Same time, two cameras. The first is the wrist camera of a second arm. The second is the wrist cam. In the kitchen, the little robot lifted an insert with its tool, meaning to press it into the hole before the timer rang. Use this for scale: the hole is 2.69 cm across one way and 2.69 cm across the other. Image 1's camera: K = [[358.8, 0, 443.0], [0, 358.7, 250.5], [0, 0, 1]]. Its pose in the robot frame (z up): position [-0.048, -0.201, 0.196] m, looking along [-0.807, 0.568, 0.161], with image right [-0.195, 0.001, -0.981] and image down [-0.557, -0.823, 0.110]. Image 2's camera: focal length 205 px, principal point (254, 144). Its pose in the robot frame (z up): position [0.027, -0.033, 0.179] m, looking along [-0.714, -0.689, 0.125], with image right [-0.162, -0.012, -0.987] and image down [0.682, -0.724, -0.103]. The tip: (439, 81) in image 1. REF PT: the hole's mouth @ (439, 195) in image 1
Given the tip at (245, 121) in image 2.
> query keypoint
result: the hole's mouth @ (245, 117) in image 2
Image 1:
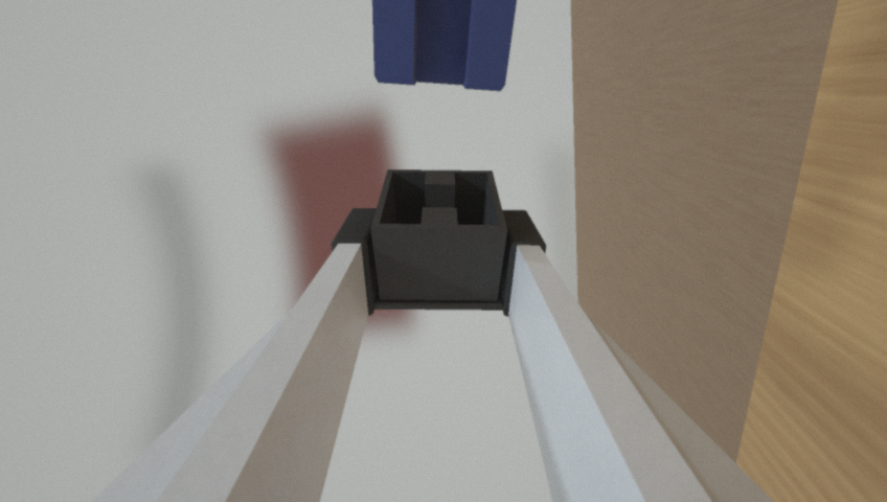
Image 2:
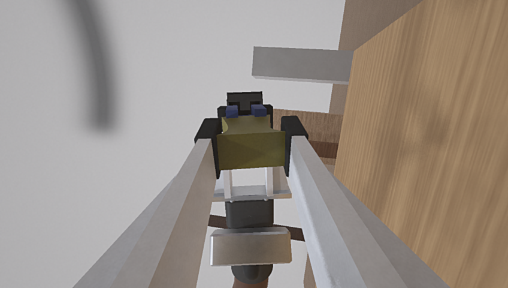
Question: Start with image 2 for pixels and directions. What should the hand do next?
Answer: Tilt the insert's tail end 3 degrees left and 8 degrees to the far side, pivoting on its tip. Move the insert 0.005 m to the far side. Then slide it straight in.
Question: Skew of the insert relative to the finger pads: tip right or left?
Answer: left
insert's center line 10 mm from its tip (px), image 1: (442, 28)
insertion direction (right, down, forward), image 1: [-0.01, 0.79, 0.61]
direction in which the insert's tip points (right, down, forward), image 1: [-0.06, 0.87, 0.50]
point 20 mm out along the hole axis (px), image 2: (245, 125)
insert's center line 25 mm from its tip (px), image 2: (247, 129)
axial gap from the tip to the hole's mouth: 0.026 m
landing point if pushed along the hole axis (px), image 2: (245, 111)
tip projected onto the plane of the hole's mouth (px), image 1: (439, 186)
